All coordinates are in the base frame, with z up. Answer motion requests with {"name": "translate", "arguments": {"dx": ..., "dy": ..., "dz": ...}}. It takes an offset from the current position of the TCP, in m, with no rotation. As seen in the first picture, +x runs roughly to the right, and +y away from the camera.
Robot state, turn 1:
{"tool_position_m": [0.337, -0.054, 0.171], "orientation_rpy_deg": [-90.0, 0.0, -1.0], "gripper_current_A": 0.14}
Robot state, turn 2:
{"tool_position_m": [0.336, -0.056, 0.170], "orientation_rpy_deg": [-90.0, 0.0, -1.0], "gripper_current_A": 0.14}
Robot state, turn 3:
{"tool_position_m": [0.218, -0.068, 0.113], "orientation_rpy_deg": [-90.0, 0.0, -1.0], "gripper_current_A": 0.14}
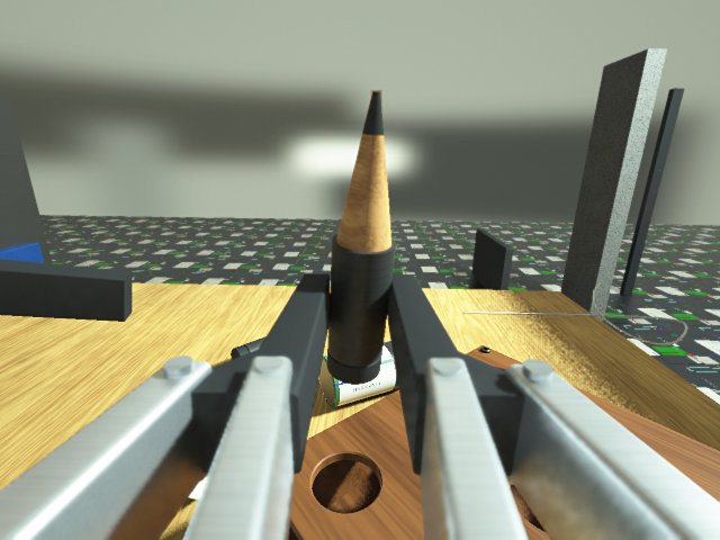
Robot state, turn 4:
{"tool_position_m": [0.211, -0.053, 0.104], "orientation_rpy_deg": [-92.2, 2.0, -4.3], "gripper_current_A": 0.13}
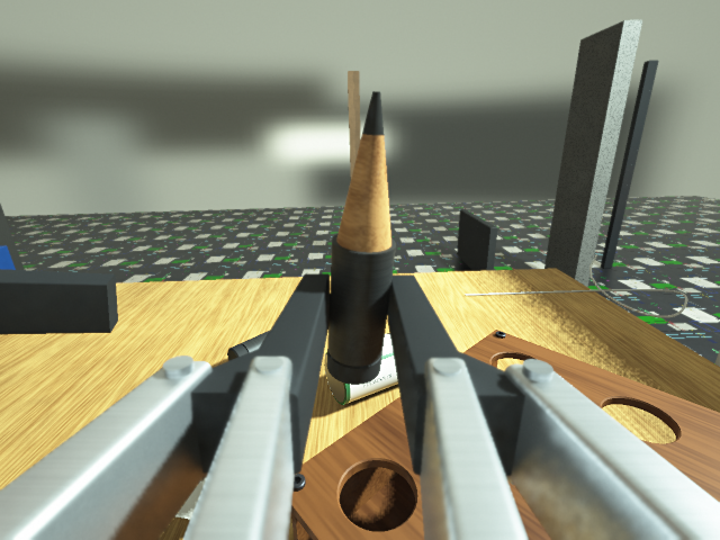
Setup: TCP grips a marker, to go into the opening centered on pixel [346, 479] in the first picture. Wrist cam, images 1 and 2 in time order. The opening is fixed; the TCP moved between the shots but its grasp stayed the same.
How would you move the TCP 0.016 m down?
{"name": "translate", "arguments": {"dx": 0.000, "dy": 0.000, "dz": -0.016}}
